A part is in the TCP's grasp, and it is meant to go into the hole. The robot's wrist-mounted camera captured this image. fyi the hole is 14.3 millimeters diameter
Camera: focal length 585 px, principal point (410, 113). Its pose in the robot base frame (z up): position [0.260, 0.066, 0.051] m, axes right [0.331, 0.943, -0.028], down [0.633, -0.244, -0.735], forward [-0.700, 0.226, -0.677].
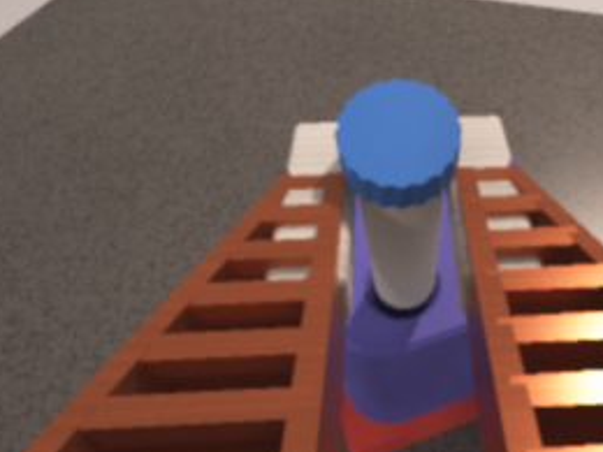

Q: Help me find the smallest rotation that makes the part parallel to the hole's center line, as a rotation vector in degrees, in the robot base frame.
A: [-3, -14, 0]
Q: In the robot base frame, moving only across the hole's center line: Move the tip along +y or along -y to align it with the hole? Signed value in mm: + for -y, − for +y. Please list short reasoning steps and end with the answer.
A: Move right ≈ -0.6 mm, along [0.26, 0.96, 0.00]
Move to the far side ≈ -0.5 mm, along [-0.96, 0.26, 0.00]
y: -0.6 × 0.96 + -0.5 × 0.26 = -0.7 mm
So: +0.7
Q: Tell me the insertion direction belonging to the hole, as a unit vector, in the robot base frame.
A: [0.00, 0.00, -1.00]
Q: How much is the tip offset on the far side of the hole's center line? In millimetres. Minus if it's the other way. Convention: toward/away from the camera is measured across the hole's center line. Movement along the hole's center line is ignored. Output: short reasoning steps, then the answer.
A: Tip at (404, 278), hole at (402, 285)
Gap along the axis ≈ 1.6 mm
Pushed straight in, it lands at (404, 282)
Its miss has a component of 2.2 px to the far side
Scale that way ≈ 4.13 px/mm
Offset = 2.2 / 4.13 = 0.5 mm
So: +0.5
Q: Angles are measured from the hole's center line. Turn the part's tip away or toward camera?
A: toward
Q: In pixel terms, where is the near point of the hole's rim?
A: (404, 315)
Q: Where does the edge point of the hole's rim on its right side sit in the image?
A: (435, 282)
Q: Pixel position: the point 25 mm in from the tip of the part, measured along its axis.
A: (402, 235)
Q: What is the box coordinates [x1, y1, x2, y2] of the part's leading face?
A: [377, 252, 431, 306]
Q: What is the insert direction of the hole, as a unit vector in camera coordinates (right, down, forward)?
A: [0.03, 0.74, 0.68]
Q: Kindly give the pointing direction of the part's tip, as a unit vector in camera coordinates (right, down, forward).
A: [0.00, 0.55, 0.84]
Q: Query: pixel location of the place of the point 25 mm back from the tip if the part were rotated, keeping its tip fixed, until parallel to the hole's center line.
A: (399, 205)
